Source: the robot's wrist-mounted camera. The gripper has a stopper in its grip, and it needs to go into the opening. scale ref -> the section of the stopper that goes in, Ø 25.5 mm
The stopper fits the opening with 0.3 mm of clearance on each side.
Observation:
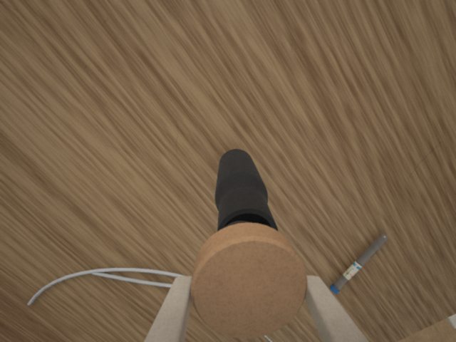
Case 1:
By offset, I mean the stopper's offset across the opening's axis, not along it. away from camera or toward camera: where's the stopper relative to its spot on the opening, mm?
toward camera, 7 mm

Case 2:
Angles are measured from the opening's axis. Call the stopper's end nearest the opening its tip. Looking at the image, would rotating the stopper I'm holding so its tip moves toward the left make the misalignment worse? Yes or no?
Yes

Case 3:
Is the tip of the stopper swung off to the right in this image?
No.

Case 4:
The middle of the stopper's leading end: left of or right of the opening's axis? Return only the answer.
Left

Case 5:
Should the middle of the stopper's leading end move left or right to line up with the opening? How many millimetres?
Right, 4 mm

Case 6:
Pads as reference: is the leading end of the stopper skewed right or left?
Left

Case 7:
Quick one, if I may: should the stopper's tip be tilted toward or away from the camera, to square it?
Toward

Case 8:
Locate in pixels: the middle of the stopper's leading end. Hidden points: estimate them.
(239, 241)

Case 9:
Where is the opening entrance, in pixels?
(247, 236)

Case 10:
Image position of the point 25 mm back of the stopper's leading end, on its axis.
(248, 282)

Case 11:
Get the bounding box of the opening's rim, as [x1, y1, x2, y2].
[221, 213, 273, 258]

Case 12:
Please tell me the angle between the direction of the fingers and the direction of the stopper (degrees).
6°

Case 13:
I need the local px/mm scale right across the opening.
2.0

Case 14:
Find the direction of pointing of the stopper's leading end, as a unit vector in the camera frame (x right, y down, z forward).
[-0.06, -0.20, 0.98]

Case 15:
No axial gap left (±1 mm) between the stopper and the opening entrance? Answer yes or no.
No

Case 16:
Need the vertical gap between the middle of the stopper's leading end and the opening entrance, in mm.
13 mm

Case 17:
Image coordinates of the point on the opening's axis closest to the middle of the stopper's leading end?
(250, 253)

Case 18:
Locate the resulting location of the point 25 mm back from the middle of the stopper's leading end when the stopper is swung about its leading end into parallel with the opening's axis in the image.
(244, 288)

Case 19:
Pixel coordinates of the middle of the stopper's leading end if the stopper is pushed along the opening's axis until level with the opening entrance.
(238, 225)
